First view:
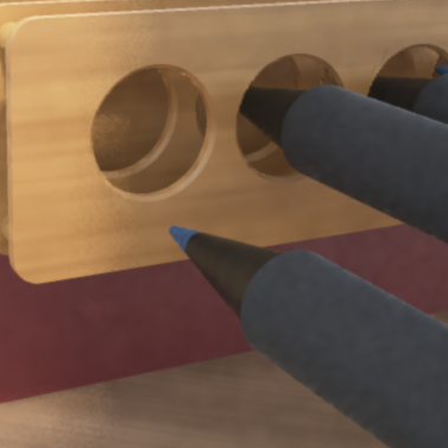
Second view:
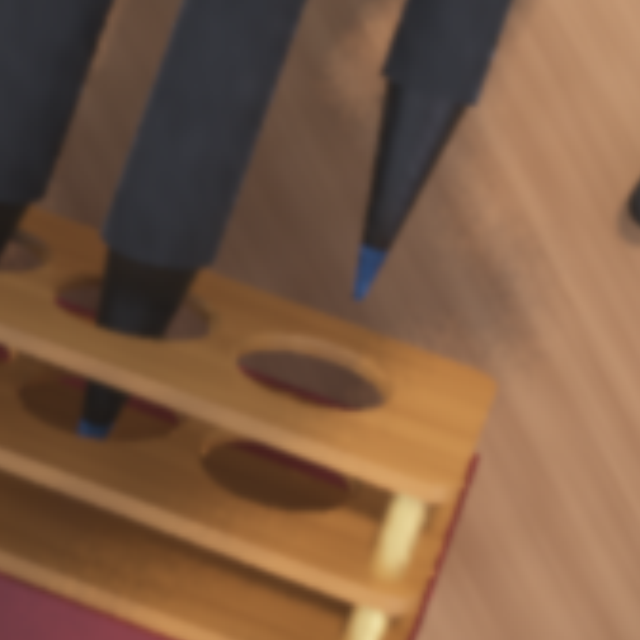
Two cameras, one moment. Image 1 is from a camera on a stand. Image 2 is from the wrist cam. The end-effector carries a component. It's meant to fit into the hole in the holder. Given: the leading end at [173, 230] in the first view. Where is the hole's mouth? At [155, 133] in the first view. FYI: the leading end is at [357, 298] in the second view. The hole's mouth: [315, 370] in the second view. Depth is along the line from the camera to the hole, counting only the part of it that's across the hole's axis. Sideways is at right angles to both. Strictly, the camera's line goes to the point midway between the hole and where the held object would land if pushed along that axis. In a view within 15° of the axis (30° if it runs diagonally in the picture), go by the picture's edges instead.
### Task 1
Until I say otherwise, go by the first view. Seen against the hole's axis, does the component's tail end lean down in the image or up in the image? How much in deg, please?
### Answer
Up, 1°

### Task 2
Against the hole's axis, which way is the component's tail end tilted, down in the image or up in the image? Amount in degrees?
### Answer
Up, 1°

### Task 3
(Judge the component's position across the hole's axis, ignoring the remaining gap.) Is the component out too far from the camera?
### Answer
Yes

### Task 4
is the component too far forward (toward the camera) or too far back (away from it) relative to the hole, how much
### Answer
too far back, 8.7 mm

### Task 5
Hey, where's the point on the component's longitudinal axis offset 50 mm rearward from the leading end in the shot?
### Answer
[344, 339]

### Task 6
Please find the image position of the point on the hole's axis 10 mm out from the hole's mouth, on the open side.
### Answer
[181, 148]

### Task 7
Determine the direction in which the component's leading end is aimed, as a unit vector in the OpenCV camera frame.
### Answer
[-0.47, -0.27, 0.84]

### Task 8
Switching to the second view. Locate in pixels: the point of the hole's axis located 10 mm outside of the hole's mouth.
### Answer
[337, 306]

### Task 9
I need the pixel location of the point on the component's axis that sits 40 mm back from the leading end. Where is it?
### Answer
[435, 69]

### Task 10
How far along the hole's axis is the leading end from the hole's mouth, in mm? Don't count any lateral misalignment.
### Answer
7.3 mm

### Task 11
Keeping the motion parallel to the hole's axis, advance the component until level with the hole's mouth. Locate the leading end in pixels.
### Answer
[343, 340]

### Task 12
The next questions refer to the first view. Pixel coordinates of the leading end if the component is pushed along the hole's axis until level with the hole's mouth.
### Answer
[154, 217]

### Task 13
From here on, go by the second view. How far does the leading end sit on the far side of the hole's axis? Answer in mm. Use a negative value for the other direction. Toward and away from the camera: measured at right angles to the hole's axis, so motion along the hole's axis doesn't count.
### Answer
15.2

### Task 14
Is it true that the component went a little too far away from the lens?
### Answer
Yes
